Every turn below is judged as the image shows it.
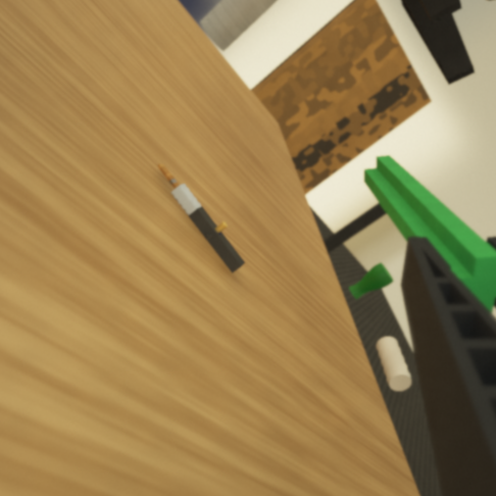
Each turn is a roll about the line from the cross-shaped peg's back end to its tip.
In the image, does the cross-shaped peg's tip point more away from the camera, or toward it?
Away
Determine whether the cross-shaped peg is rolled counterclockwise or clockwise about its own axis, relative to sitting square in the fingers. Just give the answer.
Counterclockwise
